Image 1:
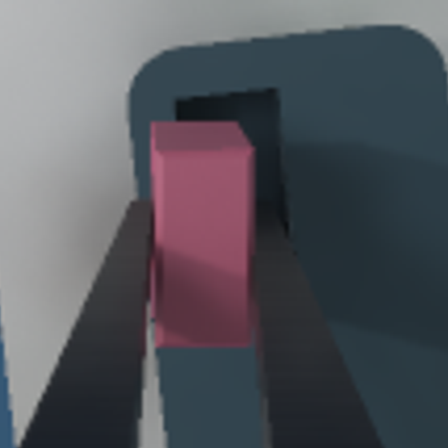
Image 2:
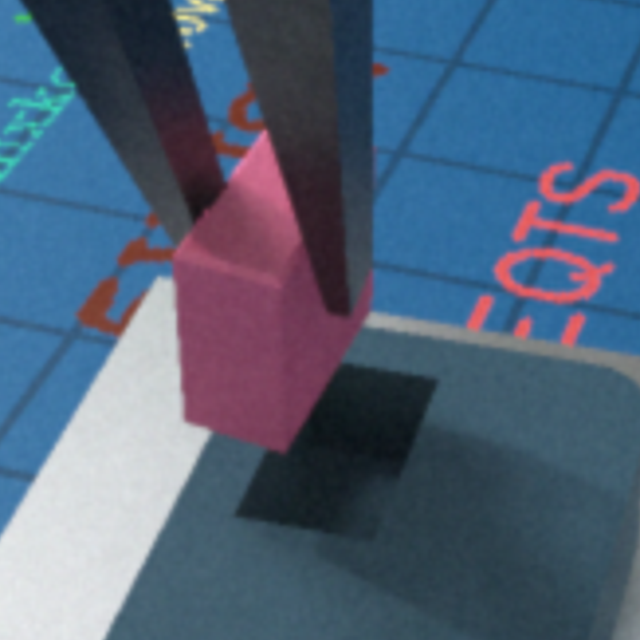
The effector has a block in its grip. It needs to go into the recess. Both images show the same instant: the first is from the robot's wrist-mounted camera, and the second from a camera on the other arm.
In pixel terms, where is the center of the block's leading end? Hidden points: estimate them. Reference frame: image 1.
(193, 205)

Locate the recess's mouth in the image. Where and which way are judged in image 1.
(236, 187)

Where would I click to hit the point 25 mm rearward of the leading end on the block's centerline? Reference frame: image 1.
(203, 246)

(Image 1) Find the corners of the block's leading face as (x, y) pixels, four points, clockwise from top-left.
(157, 126), (229, 125), (228, 284), (157, 285)

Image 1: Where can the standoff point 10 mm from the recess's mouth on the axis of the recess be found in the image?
(238, 196)

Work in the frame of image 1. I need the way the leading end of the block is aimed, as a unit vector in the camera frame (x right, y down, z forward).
[-0.06, -0.11, 0.99]

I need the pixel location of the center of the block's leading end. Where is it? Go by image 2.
(280, 369)

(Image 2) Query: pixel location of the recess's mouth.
(340, 444)

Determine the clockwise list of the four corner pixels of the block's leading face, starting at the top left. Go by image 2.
(280, 293), (362, 317), (280, 451), (193, 424)

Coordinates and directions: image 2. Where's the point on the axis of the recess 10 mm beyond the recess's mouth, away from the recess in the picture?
(338, 382)

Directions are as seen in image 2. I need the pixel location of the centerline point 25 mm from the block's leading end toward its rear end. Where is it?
(276, 209)

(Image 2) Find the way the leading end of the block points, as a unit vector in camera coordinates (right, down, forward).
[-0.07, 0.70, 0.71]

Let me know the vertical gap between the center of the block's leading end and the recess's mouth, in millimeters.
11.0 mm

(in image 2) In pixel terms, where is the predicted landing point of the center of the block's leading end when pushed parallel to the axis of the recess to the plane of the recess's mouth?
(284, 438)

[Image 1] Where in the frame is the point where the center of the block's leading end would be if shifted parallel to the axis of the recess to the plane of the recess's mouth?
(193, 195)

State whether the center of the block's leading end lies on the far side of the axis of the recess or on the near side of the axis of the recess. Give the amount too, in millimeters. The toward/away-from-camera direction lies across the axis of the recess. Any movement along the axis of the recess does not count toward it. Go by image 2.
far side, 1.8 mm

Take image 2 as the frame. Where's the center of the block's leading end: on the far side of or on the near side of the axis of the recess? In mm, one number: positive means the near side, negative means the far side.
-1.8

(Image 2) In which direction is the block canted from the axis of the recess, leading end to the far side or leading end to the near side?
far side

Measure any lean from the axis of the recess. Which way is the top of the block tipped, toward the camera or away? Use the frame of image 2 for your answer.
toward

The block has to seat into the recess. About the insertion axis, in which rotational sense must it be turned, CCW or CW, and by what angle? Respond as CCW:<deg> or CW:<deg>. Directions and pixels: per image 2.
CCW:6

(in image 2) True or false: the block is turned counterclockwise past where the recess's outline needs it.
False

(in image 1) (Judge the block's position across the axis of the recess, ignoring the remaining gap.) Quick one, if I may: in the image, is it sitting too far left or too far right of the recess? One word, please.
left

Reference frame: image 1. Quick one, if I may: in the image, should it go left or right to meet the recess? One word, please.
right
